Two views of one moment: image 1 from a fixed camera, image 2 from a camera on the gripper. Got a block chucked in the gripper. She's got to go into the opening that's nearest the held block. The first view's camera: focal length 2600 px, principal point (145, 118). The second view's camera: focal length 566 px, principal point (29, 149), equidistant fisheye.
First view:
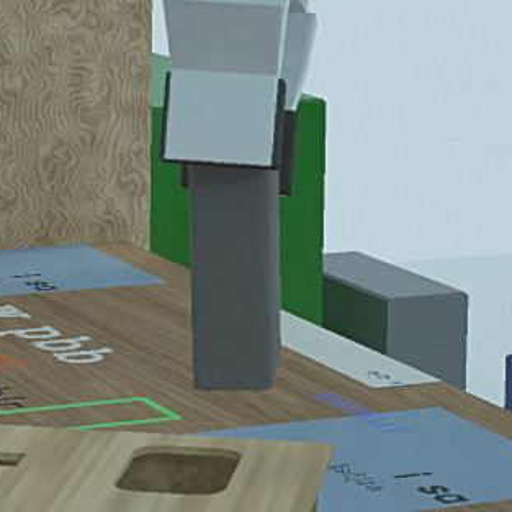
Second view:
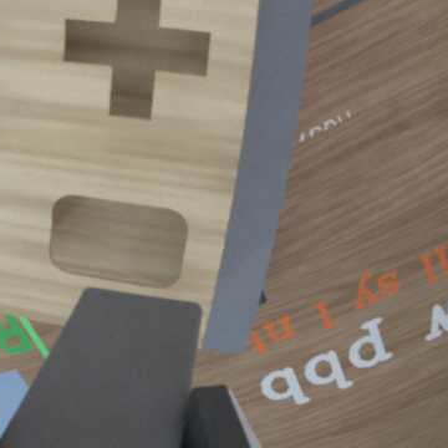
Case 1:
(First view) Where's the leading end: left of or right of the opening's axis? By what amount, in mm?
Right, 13.2 mm
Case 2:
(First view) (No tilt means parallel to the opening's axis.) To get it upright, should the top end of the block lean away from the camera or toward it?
away
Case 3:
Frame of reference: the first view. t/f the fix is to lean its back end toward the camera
false
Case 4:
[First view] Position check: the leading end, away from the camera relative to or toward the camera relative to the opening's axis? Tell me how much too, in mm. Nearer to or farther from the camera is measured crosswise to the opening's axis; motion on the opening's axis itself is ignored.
Away, 9.0 mm
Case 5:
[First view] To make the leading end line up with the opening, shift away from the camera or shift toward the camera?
Toward
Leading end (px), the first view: (237, 371)
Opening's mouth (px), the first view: (178, 469)
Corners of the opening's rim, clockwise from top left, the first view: (137, 443), (245, 449), (222, 496), (107, 489)
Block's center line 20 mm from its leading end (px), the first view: (236, 286)
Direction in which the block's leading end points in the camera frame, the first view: [0.02, 0.98, 0.18]
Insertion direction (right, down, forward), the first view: [-0.01, 0.99, 0.14]
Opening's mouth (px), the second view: (116, 242)
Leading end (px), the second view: (139, 324)
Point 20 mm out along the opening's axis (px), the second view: (104, 277)
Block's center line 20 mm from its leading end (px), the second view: (124, 369)
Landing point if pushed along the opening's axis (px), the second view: (148, 284)
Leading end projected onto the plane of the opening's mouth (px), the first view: (236, 459)
